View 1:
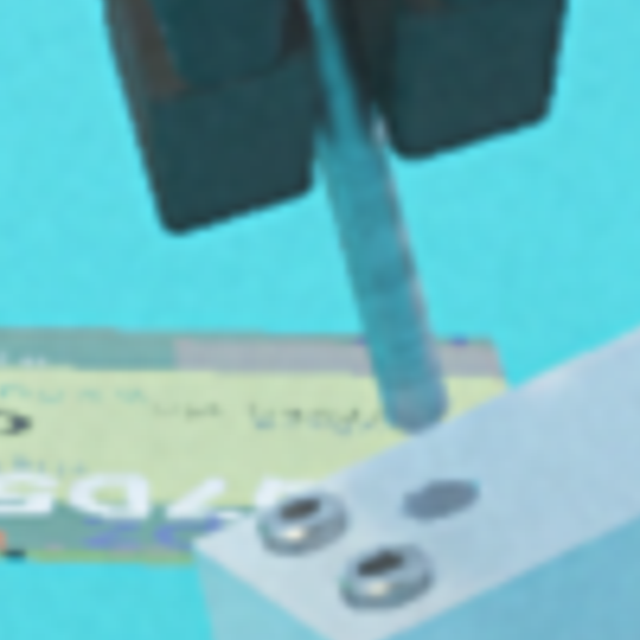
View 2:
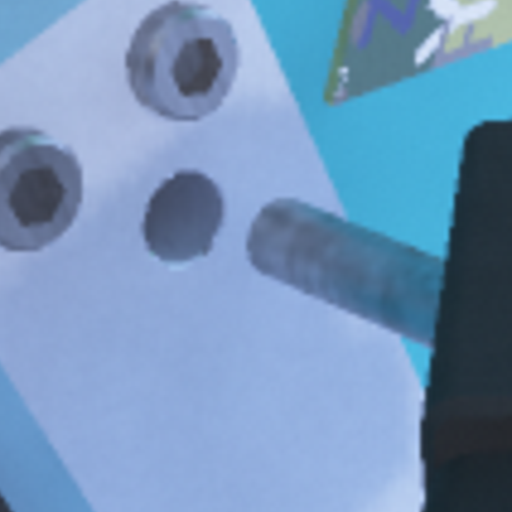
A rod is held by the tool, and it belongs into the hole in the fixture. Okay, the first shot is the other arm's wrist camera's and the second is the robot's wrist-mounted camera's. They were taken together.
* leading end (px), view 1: [421, 423]
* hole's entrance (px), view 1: [439, 498]
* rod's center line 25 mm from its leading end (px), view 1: [330, 65]
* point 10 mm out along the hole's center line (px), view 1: [411, 359]
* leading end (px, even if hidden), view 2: [271, 233]
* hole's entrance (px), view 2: [185, 218]
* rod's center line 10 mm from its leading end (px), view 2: [404, 290]
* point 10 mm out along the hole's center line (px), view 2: [314, 280]
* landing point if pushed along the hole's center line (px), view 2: [214, 206]
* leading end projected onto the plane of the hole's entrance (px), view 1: [433, 486]
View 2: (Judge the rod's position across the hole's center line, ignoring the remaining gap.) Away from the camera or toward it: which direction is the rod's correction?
Toward the camera.
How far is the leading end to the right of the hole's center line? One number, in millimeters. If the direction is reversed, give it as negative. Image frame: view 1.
-0.2
